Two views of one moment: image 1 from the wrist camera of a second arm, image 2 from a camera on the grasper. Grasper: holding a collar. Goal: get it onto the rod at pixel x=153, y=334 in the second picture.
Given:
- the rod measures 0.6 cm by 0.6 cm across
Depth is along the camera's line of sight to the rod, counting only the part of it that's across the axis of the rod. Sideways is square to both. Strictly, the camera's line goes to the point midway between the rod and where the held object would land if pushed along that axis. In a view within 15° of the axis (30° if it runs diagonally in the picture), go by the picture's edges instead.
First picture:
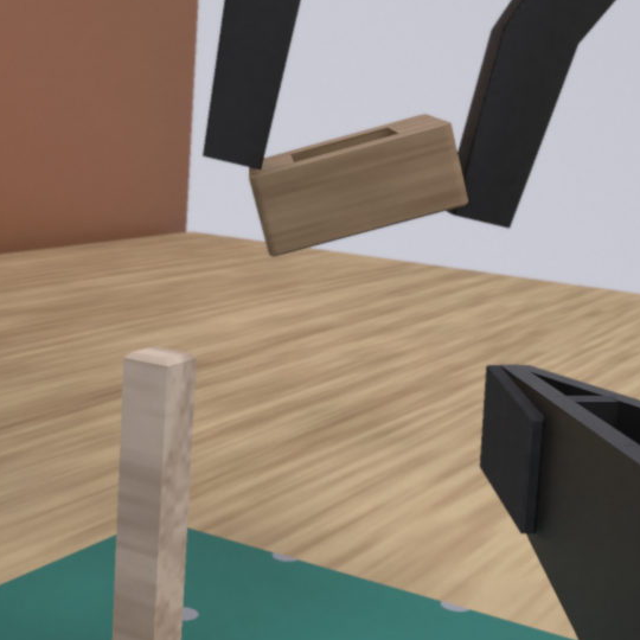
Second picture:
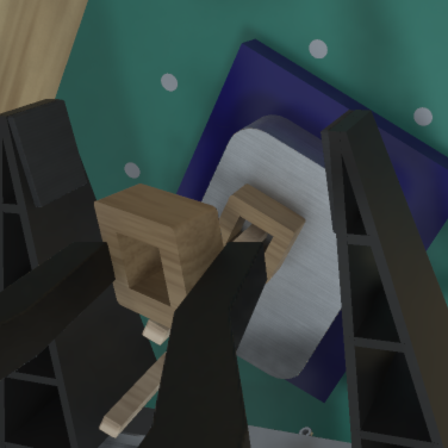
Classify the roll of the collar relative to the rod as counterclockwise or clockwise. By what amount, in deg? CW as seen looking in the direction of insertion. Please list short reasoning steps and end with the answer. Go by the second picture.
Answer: Across its leading end, its midline runs from [176, 193] to [195, 295]
Matched to the rod, that would run from [198, 207] to [175, 280]
So it's rolled about 30° counterclockwise
Answer: counterclockwise, 30°
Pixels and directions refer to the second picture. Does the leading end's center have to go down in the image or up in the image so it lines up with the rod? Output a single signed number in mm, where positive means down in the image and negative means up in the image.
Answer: 10.7
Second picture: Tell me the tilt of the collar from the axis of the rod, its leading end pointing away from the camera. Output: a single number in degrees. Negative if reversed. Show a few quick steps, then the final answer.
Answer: Leading end at [186, 246]
10 mm back along its center line: [145, 267]
If it were straight, that would be at [157, 269]
The difference has a component of 8.9 px away from the camera
At about 3.55 px/mm, that's 8.9 / 3.55 = 2.5 mm
Its tail end leans asin(2.5 / 10) = 14° that way, so its leading end points toward the camera
Answer: -14
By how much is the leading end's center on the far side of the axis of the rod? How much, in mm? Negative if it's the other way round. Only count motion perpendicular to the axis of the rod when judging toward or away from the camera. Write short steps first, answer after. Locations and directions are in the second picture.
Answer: The second picture: leading end at [186, 246], rod at [153, 334]
The first picture: leading end at [360, 218], rod at [160, 352]
Let g be the gap along the axis, d the offset away from the second picture's camera, and s the offset downward in the second picture
s ≈ -10.7 mm
In the second picture it looks -17.1 mm out along the axis: 0.79 g + 0.62 d + 0.02 s = -17.1
In the first picture it looks 20.1 mm out along the axis: 0.98 g - 0.13 d - 0.17 s = 20.1
Solving: g = 12.9 mm, d = -43.6 mm
Answer: -43.6
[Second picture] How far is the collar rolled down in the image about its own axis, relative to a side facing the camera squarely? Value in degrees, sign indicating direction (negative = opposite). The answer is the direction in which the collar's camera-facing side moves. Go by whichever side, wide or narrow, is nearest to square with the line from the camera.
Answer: 32
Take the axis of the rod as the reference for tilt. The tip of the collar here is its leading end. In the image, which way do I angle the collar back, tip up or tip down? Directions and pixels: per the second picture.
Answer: Tip up
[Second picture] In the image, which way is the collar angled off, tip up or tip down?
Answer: Tip down
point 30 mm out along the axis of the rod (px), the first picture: [173, 80]
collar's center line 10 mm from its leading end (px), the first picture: [343, 148]
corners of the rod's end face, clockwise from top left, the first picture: [131, 352], [155, 346], [189, 352], [166, 359]
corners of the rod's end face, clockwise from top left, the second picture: [148, 323], [163, 332], [157, 344], [143, 335]
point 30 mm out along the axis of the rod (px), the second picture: [65, 419]
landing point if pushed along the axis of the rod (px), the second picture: [217, 220]
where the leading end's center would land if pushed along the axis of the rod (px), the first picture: [352, 308]
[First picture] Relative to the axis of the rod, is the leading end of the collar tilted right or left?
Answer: right
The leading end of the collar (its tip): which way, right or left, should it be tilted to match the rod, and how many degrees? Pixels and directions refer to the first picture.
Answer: Left, 19°
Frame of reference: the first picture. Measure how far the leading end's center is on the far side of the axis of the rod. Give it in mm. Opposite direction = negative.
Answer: 37.8
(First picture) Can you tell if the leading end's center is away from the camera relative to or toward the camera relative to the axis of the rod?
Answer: away
